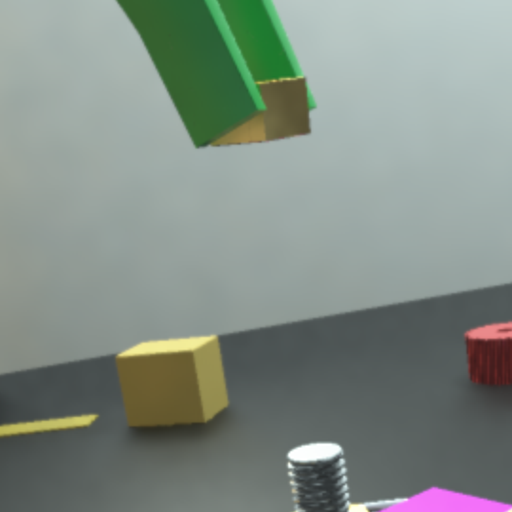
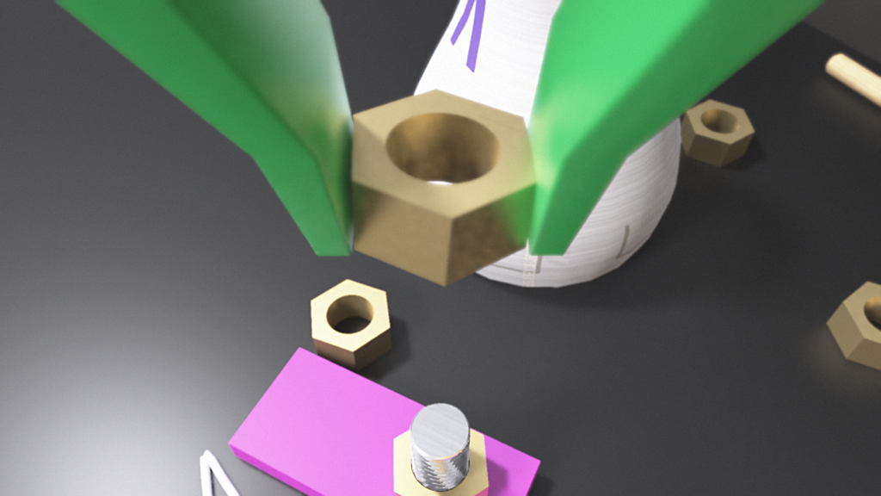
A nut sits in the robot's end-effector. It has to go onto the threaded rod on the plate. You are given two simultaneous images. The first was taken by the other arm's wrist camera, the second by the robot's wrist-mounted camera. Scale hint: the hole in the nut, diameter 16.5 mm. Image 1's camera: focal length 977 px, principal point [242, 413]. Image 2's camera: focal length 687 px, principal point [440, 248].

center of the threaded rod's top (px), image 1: [314, 451]
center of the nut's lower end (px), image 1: [256, 138]
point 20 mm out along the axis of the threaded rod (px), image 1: [304, 381]
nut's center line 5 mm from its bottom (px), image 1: [254, 118]
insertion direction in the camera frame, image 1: [0.15, 0.96, 0.24]
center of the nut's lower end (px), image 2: [437, 215]
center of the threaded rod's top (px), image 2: [440, 429]
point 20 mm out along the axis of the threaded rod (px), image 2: [440, 392]
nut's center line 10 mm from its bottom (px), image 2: [441, 166]
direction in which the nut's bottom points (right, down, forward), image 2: [-0.06, 0.69, 0.72]
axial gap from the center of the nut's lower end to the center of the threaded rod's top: 85.1 mm
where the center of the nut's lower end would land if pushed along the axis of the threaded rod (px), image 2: [438, 443]
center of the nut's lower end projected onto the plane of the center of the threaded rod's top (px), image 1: [302, 451]
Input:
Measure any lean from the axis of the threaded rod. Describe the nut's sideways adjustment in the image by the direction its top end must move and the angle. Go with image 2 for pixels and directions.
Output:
Left, 3.7°
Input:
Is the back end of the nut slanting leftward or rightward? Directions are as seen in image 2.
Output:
It slants rightward.
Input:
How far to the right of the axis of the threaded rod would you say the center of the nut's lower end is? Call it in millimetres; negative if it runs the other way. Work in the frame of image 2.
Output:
-0.4
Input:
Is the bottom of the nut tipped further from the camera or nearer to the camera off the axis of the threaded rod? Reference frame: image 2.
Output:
nearer
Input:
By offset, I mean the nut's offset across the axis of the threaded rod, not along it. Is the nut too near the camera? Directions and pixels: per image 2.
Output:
Yes
